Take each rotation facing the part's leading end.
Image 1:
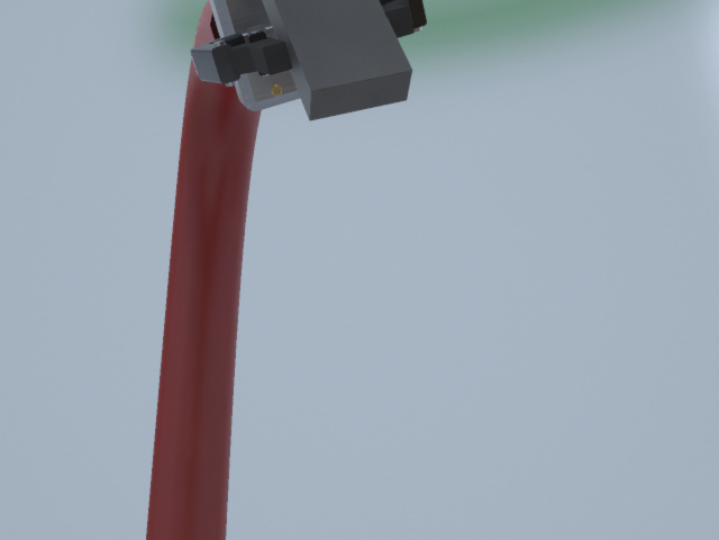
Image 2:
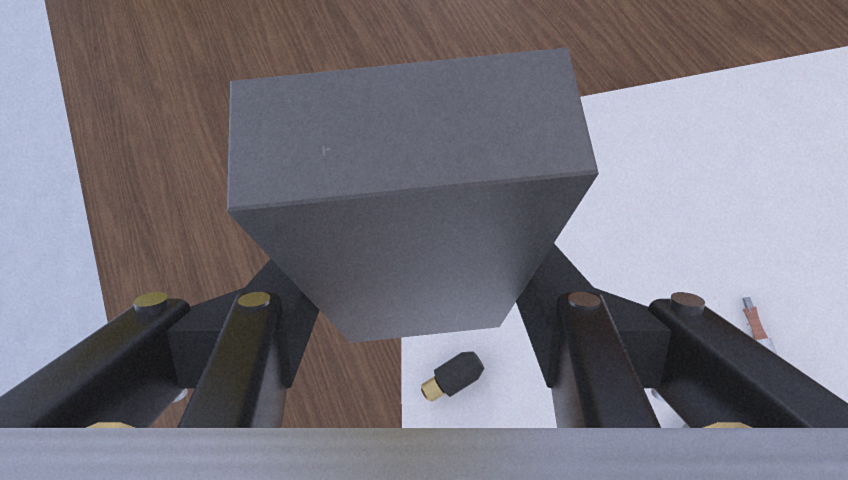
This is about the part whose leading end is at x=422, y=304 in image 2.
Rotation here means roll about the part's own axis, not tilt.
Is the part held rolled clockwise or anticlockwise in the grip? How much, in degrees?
6 deg clockwise
